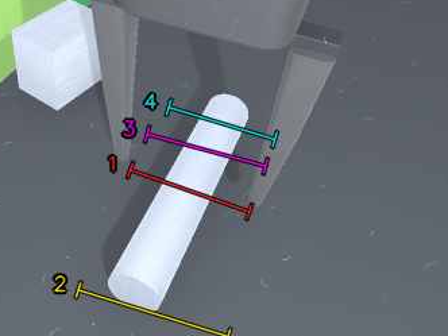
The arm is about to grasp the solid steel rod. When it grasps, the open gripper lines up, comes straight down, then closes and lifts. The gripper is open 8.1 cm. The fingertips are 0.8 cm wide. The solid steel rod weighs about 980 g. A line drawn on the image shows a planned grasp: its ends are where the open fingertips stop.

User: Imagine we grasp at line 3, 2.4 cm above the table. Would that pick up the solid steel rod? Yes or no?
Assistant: No
